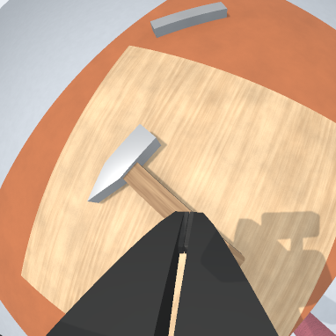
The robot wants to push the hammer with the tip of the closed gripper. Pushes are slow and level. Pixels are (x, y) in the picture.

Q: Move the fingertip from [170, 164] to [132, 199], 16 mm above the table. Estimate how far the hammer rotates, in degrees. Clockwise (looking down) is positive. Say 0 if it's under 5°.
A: 48
